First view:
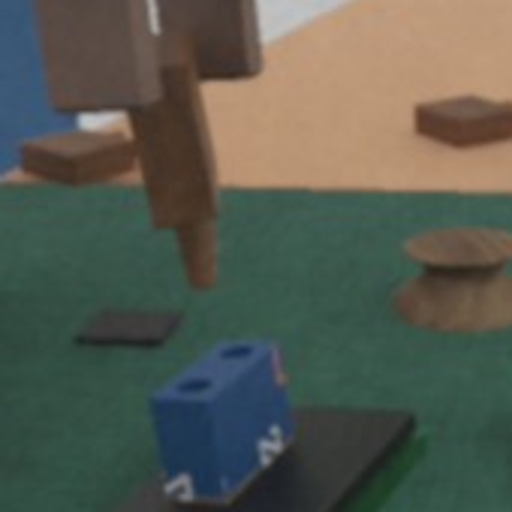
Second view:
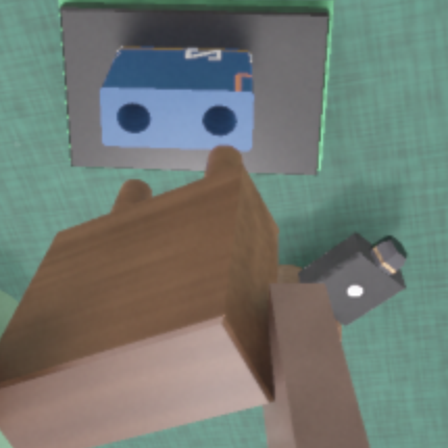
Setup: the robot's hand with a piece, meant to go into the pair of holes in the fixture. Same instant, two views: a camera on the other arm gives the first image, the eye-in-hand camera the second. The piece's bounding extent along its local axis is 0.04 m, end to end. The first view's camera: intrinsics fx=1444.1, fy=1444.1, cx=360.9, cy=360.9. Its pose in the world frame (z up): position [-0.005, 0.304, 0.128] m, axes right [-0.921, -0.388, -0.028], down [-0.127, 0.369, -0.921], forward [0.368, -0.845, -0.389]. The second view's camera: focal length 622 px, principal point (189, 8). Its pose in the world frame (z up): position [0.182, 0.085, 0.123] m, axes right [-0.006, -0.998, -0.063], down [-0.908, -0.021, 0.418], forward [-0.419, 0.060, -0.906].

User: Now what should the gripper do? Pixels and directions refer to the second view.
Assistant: Tilt the piece's tail end 5° to the right, pivoting on its tip. Roll it 28° clockwise, as seen from its tail end. Shift the piece 2.1 mm to the left and 0.7 mm further from the camera. Then guide it straight in.
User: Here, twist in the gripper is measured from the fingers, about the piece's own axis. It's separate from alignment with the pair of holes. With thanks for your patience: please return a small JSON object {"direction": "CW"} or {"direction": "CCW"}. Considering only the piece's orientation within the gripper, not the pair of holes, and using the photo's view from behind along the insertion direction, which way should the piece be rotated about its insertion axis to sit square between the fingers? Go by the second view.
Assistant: {"direction": "CW"}
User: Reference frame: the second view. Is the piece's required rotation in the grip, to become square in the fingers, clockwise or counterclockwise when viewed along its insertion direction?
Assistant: Clockwise
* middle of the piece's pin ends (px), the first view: (203, 268)
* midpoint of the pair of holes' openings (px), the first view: (216, 368)
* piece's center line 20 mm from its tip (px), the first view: (179, 161)
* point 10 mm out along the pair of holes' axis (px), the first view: (207, 316)
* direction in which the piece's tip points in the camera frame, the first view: [0.16, 0.89, 0.42]
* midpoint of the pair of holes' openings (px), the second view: (176, 119)
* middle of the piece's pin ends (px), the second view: (180, 174)
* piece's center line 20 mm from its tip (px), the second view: (154, 262)
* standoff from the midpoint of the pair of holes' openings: 18.3 mm
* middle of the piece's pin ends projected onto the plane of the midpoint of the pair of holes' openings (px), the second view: (188, 118)
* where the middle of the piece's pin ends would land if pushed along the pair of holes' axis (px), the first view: (220, 364)
